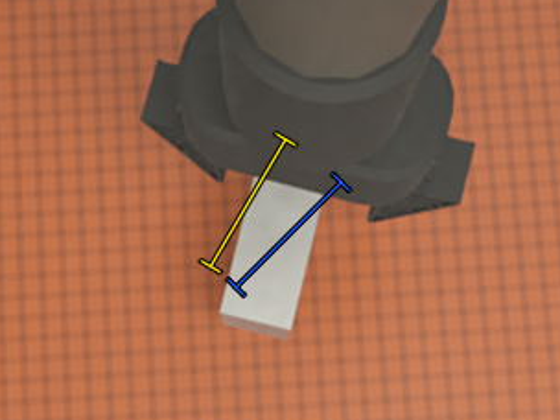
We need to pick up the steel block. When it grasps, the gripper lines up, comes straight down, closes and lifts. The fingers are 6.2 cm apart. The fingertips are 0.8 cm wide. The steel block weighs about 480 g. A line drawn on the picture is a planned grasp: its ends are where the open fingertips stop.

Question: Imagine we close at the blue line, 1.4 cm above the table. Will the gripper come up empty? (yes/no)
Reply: yes
